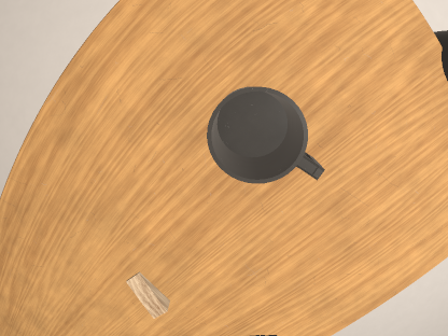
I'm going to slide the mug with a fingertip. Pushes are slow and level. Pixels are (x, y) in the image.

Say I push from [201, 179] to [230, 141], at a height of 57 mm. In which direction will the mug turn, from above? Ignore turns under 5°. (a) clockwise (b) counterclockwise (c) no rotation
a
